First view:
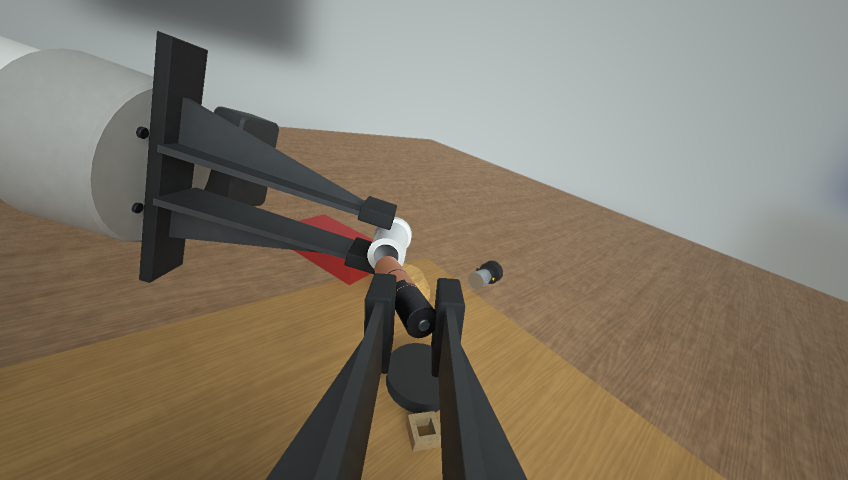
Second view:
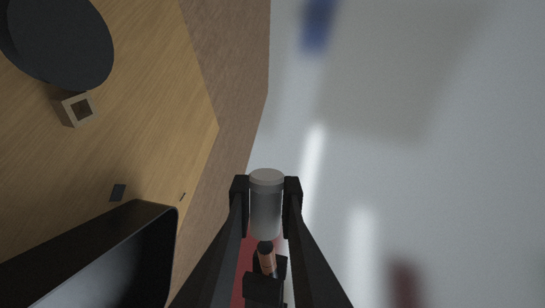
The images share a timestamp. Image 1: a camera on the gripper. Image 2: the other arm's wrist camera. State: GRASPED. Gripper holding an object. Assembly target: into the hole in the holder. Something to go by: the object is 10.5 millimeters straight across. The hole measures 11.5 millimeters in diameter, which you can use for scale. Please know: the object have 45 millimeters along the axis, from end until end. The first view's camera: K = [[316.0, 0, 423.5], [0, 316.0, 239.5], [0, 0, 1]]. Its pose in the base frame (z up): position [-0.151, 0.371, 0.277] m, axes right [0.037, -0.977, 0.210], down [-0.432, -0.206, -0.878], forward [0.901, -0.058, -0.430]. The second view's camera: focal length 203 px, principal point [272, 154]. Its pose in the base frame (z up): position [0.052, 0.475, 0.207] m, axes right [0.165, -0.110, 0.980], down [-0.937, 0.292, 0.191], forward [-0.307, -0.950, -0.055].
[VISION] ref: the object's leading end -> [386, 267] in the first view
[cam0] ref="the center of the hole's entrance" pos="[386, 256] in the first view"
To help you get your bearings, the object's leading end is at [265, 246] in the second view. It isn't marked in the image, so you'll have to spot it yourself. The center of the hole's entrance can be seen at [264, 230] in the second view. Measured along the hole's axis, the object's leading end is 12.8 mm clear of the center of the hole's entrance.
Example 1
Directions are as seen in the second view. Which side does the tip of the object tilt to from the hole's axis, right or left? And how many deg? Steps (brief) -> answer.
Tip at [265, 246]
30 mm back along its center line: [269, 269]
If it were straight, that would be at [263, 284]
The difference has a component of 5.3 px right
At about 1.51 px/mm, that's 5.3 / 1.51 = 3.5 mm
Its tail end leans asin(3.5 / 30) = 7° that way, so its tip points left
=> left, 7°
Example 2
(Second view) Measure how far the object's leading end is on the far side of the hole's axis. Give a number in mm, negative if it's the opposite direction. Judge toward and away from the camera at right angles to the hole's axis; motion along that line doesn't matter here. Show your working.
The second view: tip at [265, 246], hole at [264, 230]
The first view: tip at [386, 267], hole at [386, 256]
Let g be the gap along the axis, d the offset away from the second view's camera, and s the offset to the right in the second view
s ≈ 0.6 mm
In the second view it looks 9.0 mm out along the axis: 0.79 g - 0.62 d = 9.0
In the first view it looks 1.7 mm across the axis (right is positive): 1.0 d = 1.7
Solving: g = 12.7 mm, d = 1.7 mm
=> 1.7
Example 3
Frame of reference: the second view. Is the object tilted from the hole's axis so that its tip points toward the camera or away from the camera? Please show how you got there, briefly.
Tip at [265, 246]
30 mm back along its center line: [269, 269]
If it were straight, that would be at [263, 284]
The difference has a component of 13.5 px away from the camera
At about 1.32 px/mm, that's 13.5 / 1.32 = 10.2 mm
Its tail end leans asin(10.2 / 30) = 20° that way, so its tip points toward the camera
=> toward
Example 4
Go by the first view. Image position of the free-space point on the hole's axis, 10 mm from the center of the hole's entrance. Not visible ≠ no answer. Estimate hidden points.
[383, 264]
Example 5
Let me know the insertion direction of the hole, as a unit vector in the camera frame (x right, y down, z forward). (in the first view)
[0.01, -0.32, 0.95]
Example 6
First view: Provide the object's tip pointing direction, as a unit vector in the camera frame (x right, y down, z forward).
[-0.35, -0.30, 0.89]
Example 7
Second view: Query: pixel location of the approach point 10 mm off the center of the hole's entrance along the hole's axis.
[264, 244]
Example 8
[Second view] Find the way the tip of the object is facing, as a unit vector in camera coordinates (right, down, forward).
[-0.07, -0.79, -0.60]
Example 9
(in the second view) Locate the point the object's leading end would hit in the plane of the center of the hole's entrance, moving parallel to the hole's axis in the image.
[265, 228]
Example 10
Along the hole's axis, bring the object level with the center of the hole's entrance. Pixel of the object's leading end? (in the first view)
[390, 256]
